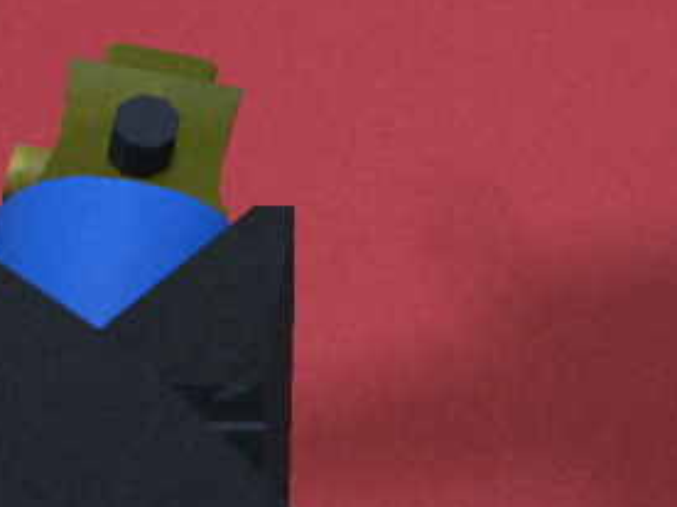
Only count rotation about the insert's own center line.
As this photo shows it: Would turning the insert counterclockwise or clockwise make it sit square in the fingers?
counterclockwise
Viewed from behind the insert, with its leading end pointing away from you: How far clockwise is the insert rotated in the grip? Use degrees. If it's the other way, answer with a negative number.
16
